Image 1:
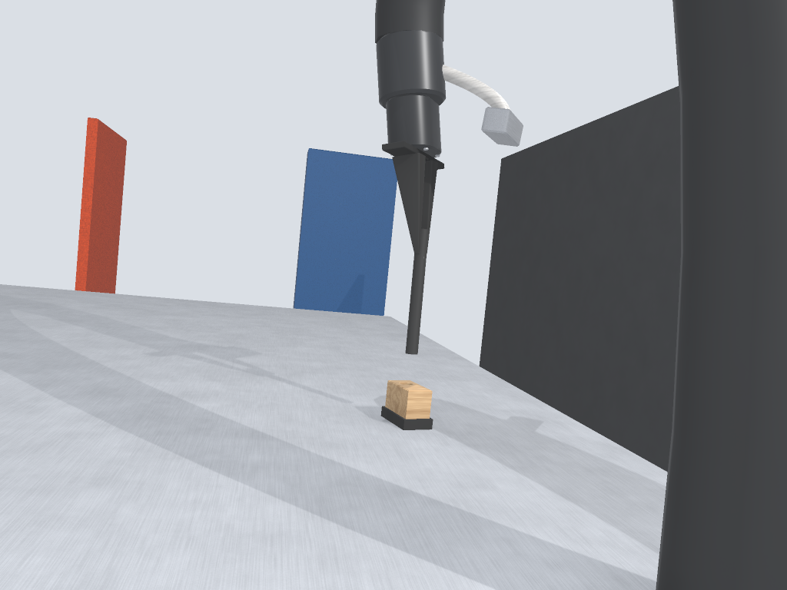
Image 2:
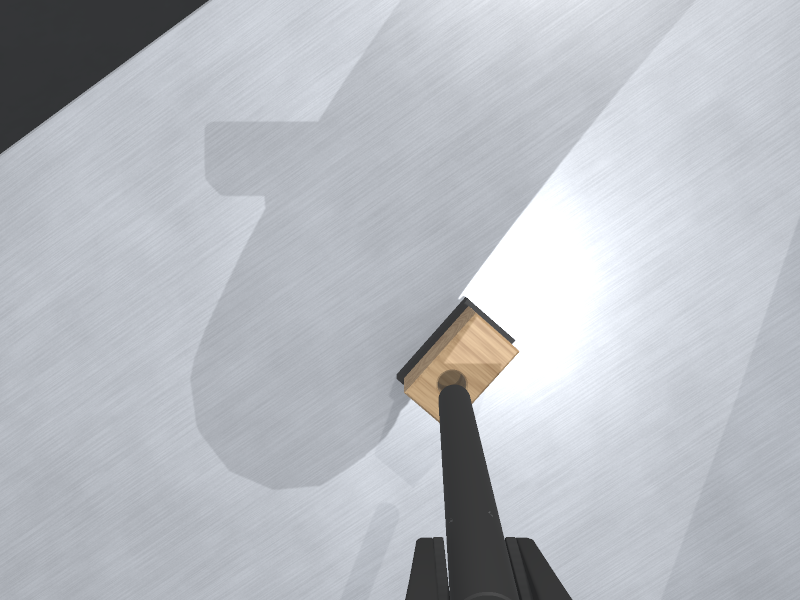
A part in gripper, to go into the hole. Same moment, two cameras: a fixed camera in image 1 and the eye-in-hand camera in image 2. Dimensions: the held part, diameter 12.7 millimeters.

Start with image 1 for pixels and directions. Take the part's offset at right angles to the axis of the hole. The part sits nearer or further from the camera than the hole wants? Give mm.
Further, 1 mm.
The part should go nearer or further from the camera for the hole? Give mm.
Nearer, 1 mm.
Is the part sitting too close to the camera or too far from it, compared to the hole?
Too far
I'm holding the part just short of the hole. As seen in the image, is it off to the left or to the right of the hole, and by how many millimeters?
To the right, 3 mm
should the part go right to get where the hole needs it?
no
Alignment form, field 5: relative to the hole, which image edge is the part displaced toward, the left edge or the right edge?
Right edge
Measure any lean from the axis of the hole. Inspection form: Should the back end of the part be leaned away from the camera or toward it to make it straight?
The back end should be leaned 3° toward the camera.
